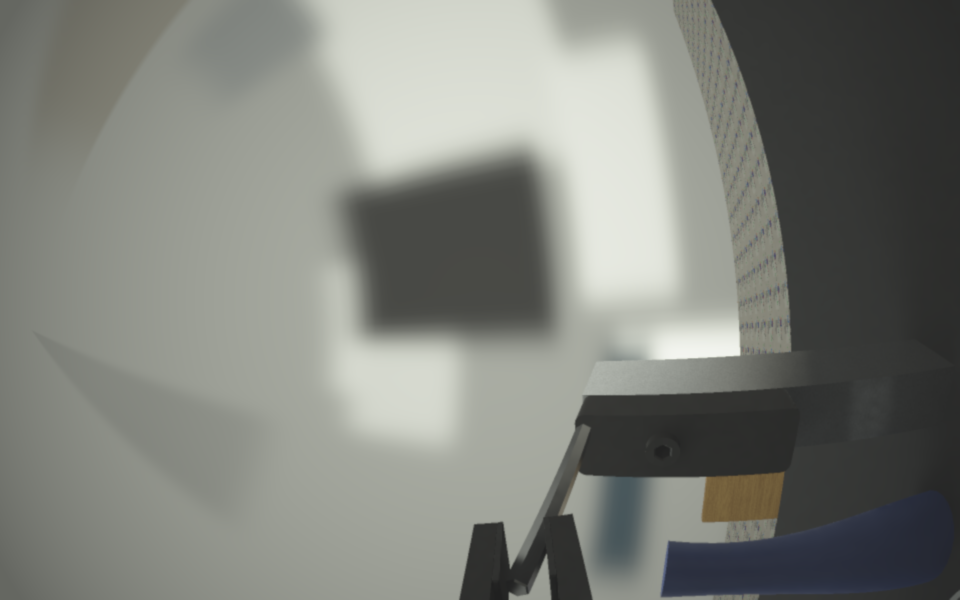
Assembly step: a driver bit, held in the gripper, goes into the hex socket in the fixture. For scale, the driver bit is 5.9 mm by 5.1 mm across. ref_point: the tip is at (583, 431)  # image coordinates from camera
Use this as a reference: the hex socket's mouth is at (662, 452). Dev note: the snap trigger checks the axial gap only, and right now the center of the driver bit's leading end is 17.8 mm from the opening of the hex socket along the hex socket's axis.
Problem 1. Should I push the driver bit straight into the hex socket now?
Not yet. Shift the driver bit 3.02 cm right and 1.57 cm away from the camera. Then slide it straight in.
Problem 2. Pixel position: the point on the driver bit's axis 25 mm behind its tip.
(567, 472)
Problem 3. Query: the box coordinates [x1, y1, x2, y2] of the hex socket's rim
[655, 445, 670, 459]
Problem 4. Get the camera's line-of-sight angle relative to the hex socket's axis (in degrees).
34
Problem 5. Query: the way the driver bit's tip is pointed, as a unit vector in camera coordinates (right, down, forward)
[0.40, -0.19, 0.89]
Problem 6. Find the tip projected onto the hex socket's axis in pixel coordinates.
(661, 480)
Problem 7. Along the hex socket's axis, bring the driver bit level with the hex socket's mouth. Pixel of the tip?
(592, 407)
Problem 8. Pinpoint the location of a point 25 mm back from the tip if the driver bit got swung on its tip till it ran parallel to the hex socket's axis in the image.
(566, 474)
